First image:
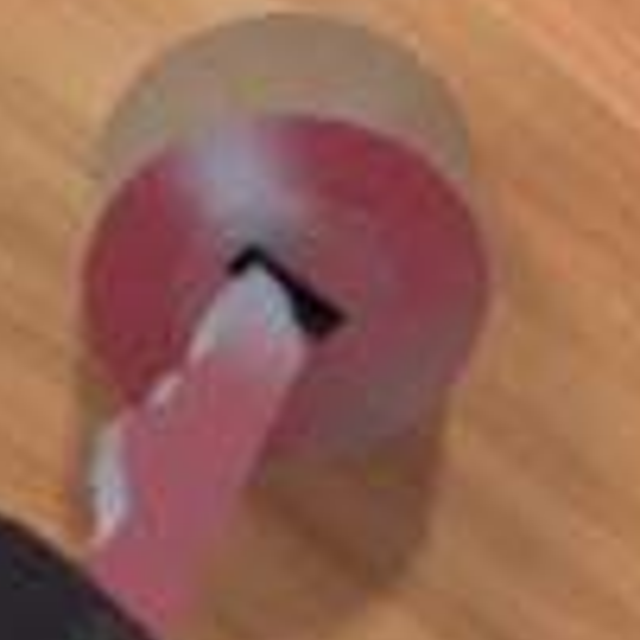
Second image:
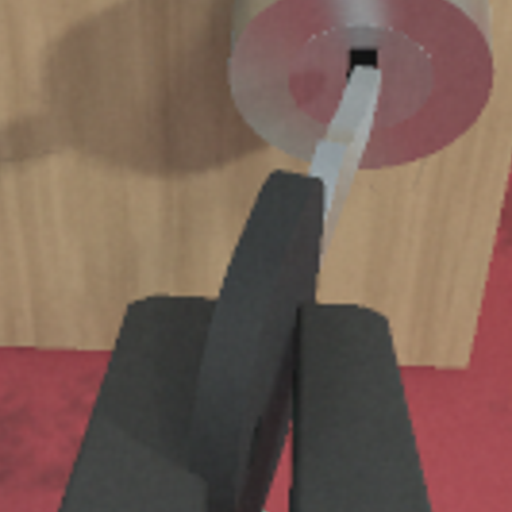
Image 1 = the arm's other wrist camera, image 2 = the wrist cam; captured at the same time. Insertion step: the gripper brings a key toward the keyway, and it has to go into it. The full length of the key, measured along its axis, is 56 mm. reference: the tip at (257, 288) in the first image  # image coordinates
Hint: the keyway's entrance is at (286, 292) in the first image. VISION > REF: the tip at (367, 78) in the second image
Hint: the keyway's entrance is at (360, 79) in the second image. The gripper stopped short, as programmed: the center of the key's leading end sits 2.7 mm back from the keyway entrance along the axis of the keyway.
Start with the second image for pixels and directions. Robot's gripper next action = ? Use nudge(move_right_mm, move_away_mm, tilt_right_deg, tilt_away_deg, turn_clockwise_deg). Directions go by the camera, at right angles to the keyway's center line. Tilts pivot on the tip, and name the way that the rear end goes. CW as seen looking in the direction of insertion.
nudge(-0.7, 2.8, 11, 13, 0)
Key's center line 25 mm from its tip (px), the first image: (118, 566)
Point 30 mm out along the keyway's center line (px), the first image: (289, 633)
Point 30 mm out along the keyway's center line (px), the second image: (359, 324)
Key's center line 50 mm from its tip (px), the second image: (232, 434)
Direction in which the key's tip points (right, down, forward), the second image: [0.25, -0.62, 0.74]
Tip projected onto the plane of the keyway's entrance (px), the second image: (367, 58)
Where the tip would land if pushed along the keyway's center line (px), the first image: (257, 262)
